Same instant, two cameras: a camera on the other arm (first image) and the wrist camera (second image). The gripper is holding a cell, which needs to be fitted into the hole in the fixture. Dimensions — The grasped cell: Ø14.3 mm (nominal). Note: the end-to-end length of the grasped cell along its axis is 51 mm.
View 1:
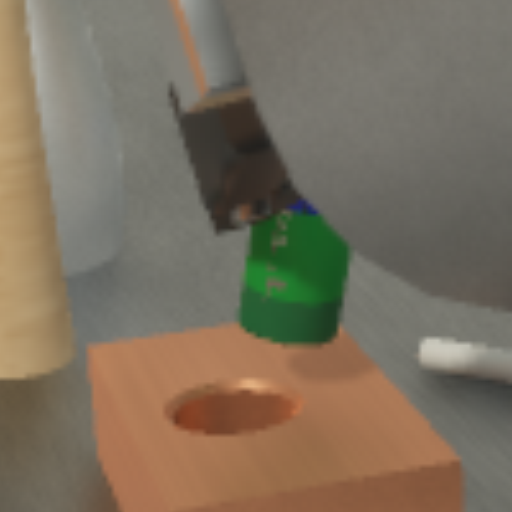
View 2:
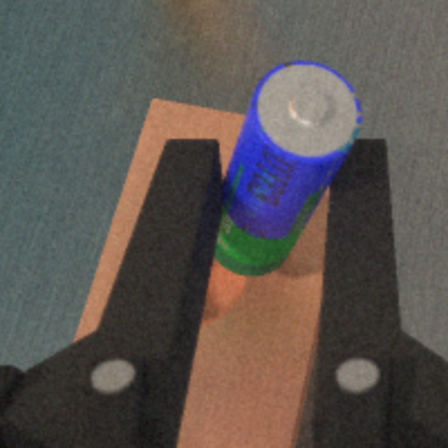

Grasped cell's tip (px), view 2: [250, 235]
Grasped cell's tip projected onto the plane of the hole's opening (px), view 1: [290, 382]
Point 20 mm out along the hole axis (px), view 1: [224, 269]
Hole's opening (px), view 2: [188, 273]
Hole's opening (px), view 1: [233, 406]
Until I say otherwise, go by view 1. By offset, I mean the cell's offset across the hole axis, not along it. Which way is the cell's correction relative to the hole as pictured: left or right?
Left
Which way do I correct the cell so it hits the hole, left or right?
left
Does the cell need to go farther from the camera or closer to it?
Closer to the camera, by 7 mm.
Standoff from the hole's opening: 8 mm
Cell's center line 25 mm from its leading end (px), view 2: [275, 180]
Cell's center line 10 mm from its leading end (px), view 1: [297, 261]
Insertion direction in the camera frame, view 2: [-0.08, 0.51, 0.86]
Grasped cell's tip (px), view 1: [287, 327]
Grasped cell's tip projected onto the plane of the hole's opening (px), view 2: [251, 257]
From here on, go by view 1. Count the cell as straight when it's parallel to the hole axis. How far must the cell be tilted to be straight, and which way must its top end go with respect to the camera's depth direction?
2.3 degrees, top end away from the camera
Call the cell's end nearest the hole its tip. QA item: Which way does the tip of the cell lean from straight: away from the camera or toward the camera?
The tip leans 2.3° away from the camera.
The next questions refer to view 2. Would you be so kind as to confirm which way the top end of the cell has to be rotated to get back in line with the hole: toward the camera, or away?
Away
